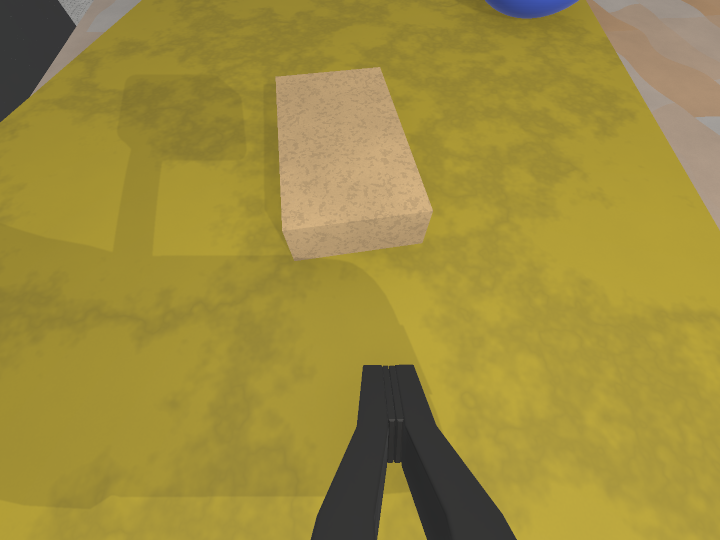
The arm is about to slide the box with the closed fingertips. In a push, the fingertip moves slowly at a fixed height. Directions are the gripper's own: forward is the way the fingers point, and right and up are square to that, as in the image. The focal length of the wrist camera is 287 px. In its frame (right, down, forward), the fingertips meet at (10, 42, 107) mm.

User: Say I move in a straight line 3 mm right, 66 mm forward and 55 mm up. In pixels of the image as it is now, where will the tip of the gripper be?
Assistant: (385, 206)

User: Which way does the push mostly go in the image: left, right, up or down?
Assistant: up

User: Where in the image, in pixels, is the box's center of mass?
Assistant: (342, 152)

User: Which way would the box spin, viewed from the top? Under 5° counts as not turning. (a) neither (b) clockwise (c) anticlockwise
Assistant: c

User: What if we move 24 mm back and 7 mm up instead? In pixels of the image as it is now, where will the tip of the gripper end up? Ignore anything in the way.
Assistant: (396, 427)

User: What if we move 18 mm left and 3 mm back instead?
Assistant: (337, 390)
